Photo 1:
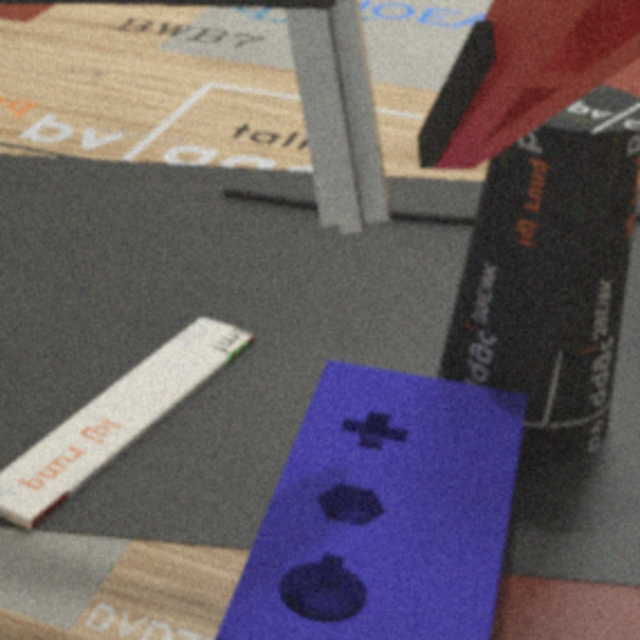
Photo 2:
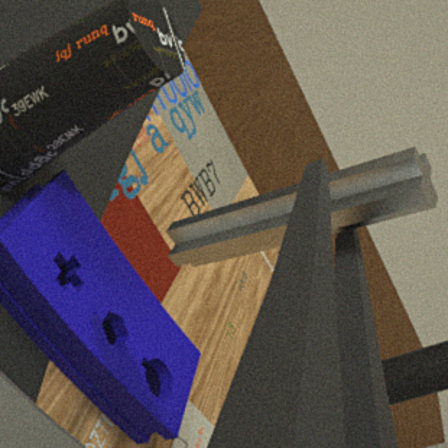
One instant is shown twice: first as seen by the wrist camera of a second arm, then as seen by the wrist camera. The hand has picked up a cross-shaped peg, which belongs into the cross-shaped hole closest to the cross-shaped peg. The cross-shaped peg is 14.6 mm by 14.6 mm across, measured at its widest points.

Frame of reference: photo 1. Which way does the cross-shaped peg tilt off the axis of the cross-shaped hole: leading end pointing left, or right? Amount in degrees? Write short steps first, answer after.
Leading end at [356, 219]
30 mm back along its center line: [335, 87]
If it were straight, that would be at [369, 88]
The difference has a component of 34.7 px left
At about 4.86 px/mm, that's 34.7 / 4.86 = 7.1 mm
Its rear end leans asin(7.1 / 30) = 14° that way, so its leading end points right
Final answer: Right, 14°

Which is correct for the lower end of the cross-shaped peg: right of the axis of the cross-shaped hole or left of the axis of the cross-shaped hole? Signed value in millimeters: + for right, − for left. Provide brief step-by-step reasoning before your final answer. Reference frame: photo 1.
Leading end at [356, 219], cross-shaped hole at [374, 430]
Gap along the axis ≈ 55.5 mm
Pushed straight in, it lands at [335, 428]
Its miss has a component of 38.7 px left
Scale that way ≈ 4.23 px/mm
Offset = 38.7 / 4.23 = 9.1 mm
Final answer: -9.1

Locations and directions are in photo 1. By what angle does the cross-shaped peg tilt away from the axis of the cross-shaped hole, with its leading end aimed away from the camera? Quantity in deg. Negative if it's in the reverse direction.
-4

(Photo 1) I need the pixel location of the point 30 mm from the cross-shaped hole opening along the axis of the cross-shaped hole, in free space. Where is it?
[387, 322]

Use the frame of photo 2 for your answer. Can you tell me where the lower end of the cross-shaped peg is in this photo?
[182, 244]

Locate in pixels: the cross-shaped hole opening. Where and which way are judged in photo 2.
[68, 272]

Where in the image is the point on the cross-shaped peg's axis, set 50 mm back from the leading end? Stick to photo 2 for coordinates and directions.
[325, 206]

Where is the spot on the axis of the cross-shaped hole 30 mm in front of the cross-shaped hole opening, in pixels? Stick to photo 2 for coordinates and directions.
[127, 248]

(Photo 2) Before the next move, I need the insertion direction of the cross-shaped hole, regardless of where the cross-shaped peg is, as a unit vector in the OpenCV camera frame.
[-0.91, 0.36, 0.20]

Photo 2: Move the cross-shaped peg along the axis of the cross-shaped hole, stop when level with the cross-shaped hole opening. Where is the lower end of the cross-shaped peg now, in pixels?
[62, 291]

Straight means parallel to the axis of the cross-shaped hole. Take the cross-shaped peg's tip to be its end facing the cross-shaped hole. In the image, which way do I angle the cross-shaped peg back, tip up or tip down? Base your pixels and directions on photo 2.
Tip down

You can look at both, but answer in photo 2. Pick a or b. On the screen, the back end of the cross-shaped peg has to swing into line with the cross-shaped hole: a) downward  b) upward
b
